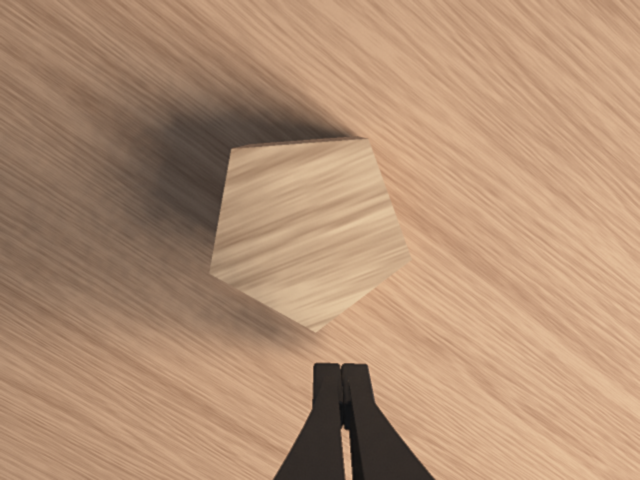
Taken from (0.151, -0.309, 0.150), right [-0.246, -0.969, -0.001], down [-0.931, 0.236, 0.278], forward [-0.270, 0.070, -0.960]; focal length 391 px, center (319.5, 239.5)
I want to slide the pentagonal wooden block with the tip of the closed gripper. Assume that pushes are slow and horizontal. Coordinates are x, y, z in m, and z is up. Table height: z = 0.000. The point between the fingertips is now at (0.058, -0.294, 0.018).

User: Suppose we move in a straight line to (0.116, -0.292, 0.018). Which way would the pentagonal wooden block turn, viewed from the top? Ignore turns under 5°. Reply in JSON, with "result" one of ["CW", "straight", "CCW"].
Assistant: {"result": "CW"}

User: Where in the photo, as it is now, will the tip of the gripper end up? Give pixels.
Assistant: (296, 240)

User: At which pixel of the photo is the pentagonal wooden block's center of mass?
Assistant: (308, 222)

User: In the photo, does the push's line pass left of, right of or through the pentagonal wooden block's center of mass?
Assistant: Left of it
